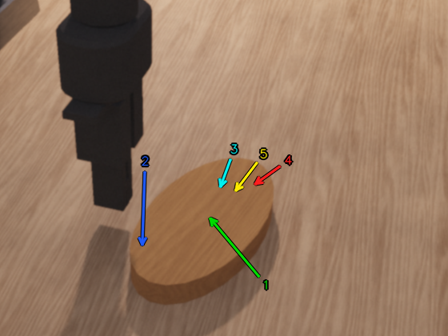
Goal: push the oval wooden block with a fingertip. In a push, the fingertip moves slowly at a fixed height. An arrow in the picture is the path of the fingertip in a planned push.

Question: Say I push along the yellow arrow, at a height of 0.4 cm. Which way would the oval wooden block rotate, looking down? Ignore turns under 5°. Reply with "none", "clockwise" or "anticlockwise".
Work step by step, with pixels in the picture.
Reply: The push goes from (256, 162) to (235, 190).
In the picture, it goes mostly down.
The center of mass is at (204, 225). Projected to the push's height, it's at (204, 230).
The push's line passes through the center of mass.
Pushing down, through the center of mass, slides it with almost no turn.
Answer: none
